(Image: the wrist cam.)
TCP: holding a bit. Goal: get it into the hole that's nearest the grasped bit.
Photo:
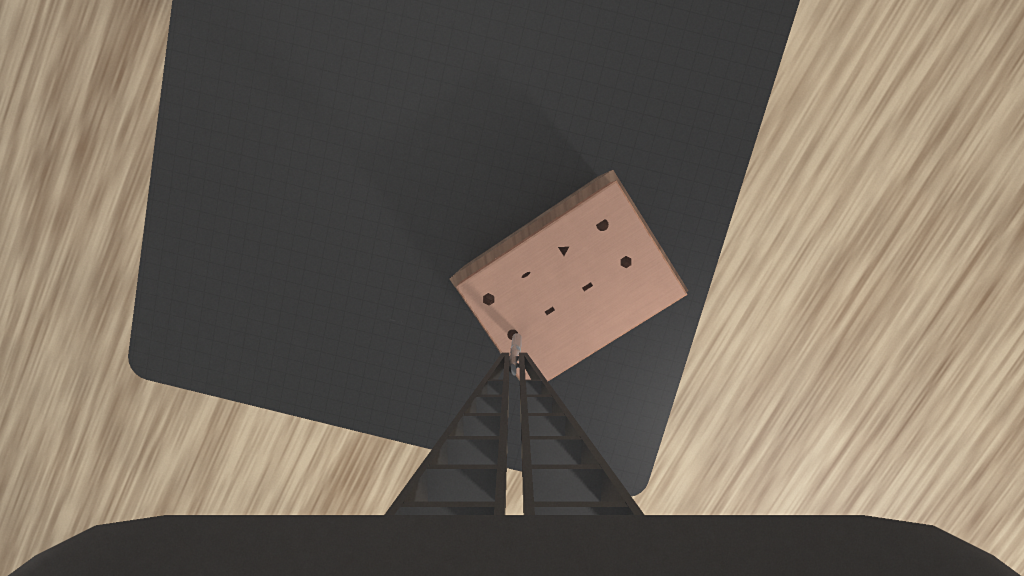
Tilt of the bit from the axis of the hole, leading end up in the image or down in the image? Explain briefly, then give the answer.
Leading end at (517, 337)
50 mm back along its center line: (514, 366)
If it were straight, that would be at (513, 374)
The difference has a component of 8.2 px up in the image
At about 2.87 px/mm, that's 8.2 / 2.87 = 2.9 mm
Its tail end leans asin(2.9 / 50) = 3° that way, so its leading end points down in the image
Final answer: Down

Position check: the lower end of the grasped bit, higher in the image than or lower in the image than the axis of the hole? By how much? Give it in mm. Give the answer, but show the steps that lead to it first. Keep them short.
Leading end at (517, 337), hole at (512, 334)
Gap along the axis ≈ 1.4 mm
Pushed straight in, it lands at (517, 336)
Its miss has a component of 2.2 px down in the image
Scale that way ≈ 2.25 px/mm
Offset = 2.2 / 2.25 = 1.0 mm
Final answer: Lower, 1.0 mm

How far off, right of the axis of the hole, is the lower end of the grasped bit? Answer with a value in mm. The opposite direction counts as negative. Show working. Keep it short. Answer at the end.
Leading end at (517, 337), hole at (512, 334)
Gap along the axis ≈ 1.4 mm
Pushed straight in, it lands at (517, 336)
Its miss has a component of 4.3 px right
Scale that way ≈ 2.31 px/mm
Offset = 4.3 / 2.31 = 1.9 mm
Final answer: 1.9

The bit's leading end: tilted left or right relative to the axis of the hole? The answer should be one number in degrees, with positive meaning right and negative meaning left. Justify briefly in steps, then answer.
Leading end at (517, 337)
50 mm back along its center line: (514, 366)
If it were straight, that would be at (513, 374)
The difference has a component of 0.8 px right
At about 2.98 px/mm, that's 0.8 / 2.98 = 0.3 mm
Its tail end leans asin(0.3 / 50) = 0° that way
Final answer: 0
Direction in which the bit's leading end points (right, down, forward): [0.02, -0.11, 0.99]
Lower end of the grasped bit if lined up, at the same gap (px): (512, 335)
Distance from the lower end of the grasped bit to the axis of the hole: 2.1 mm
